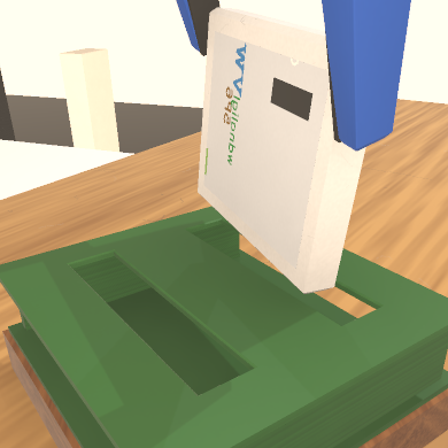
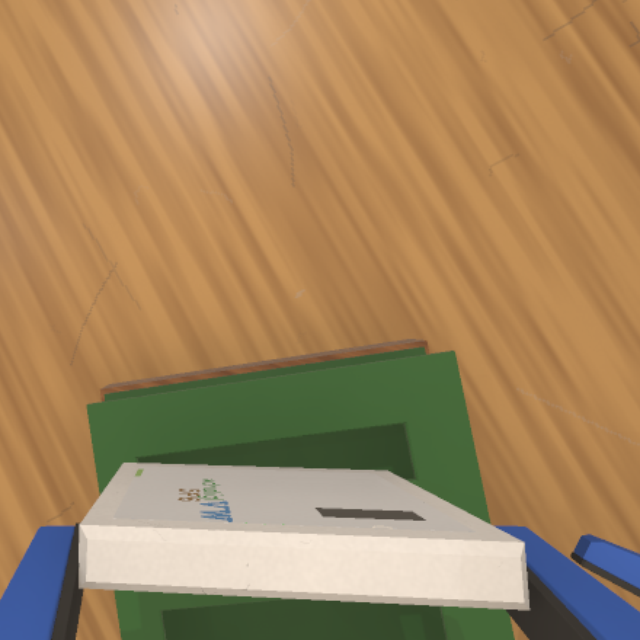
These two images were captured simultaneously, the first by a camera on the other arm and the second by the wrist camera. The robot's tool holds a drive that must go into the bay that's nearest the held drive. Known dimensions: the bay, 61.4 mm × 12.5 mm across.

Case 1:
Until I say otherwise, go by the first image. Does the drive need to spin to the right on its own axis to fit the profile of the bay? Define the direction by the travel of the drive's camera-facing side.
yes
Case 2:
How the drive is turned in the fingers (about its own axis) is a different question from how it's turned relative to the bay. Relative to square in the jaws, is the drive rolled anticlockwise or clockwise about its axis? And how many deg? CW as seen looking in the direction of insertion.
clockwise, 1°
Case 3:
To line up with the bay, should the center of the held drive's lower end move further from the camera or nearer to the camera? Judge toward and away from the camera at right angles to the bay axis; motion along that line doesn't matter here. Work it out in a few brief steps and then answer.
The first image: leading end at (255, 237), bay at (270, 261)
The second image: leading end at (252, 484), bay at (271, 469)
Let g be the gap along the axis, d the offset away from the first image's camera, and s the offset to the right in the first image
s ≈ -3.9 mm
In the first image it looks 6.1 mm out along the axis: 0.89 g + 0.46 d + 0.01 s = 6.1
In the second image it looks 2.1 mm out along the axis: 0.27 g - 0.68 d - 0.68 s = 2.1
Solving: g = 5.4 mm, d = 2.9 mm
So: nearer
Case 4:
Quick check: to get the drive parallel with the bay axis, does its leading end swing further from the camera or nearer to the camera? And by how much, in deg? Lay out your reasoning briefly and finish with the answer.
Leading end at (255, 237)
30 mm back along its center line: (270, 118)
If it were straight, that would be at (256, 117)
The difference has a component of 0.6 px nearer to the camera
At about 1.0 px/mm, that's 0.6 / 1.0 = 0.6 mm
Its rear end leans asin(0.6 / 30) = 1° that way, so its leading end points further from the camera
So: nearer, 1°
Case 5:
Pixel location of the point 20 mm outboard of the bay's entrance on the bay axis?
(271, 186)
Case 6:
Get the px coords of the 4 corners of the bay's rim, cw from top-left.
(186, 229), (221, 218), (381, 305), (341, 324)
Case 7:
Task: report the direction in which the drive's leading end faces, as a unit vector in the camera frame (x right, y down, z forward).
[-0.09, 0.86, 0.51]
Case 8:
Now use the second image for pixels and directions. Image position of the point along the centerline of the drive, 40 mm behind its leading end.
(284, 544)
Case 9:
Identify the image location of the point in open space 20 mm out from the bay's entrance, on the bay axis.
(279, 498)
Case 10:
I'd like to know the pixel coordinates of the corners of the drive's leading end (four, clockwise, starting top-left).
(130, 467), (379, 475), (380, 500), (129, 492)
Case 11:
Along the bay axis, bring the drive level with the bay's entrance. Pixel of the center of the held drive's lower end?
(251, 476)
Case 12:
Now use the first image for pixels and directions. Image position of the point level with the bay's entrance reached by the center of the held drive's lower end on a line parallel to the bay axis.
(255, 256)
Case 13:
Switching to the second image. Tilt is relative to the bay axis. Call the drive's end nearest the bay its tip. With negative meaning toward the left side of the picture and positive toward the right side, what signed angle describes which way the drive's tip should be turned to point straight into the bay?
+5°
